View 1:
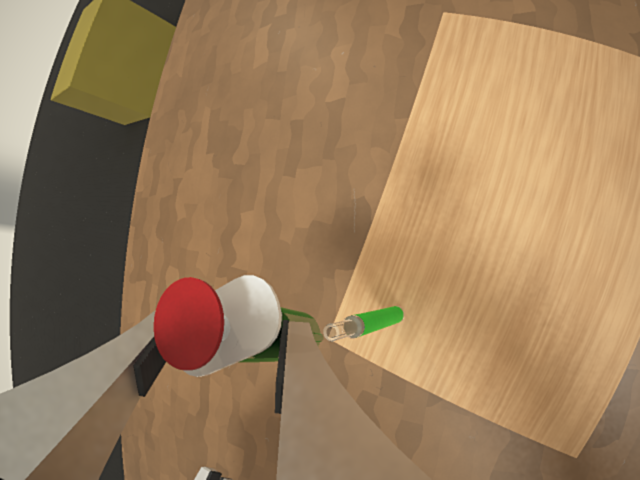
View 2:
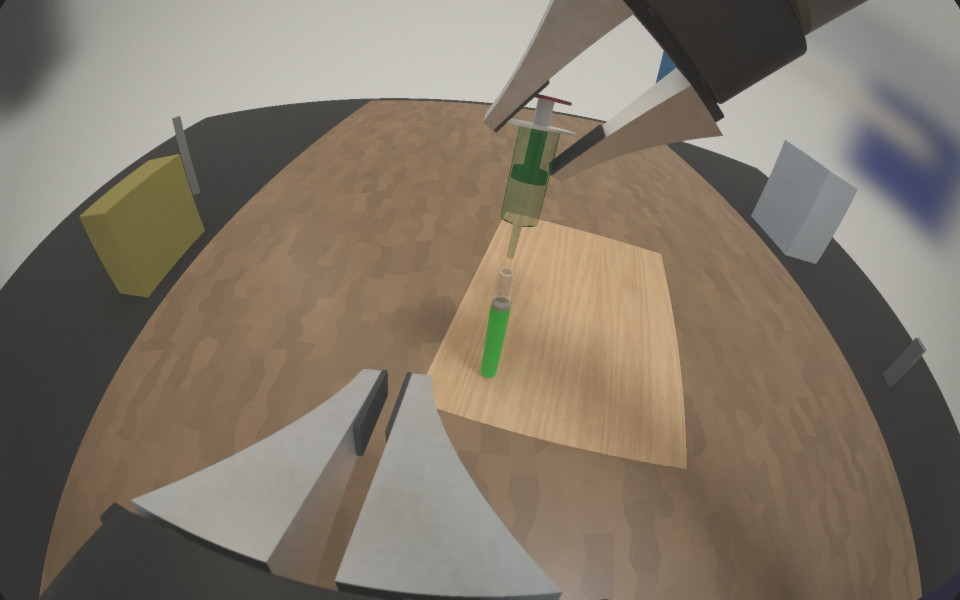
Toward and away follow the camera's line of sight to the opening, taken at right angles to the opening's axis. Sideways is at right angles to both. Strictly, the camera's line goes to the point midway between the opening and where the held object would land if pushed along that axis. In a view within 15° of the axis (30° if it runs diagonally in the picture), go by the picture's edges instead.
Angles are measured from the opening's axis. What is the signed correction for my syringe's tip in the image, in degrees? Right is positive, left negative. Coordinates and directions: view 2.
3.1°
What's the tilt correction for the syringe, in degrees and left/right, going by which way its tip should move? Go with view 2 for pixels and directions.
3.1° right
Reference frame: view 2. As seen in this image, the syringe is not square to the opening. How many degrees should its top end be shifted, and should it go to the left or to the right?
3.1 degrees, to the left
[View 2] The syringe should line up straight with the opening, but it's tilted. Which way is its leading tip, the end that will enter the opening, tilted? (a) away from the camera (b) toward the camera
b
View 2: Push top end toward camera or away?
toward
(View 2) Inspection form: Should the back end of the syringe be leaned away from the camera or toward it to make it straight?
The back end should be leaned 11.1° toward the camera.
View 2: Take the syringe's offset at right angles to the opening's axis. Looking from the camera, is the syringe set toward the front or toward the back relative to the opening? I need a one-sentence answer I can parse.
It is set toward the front.
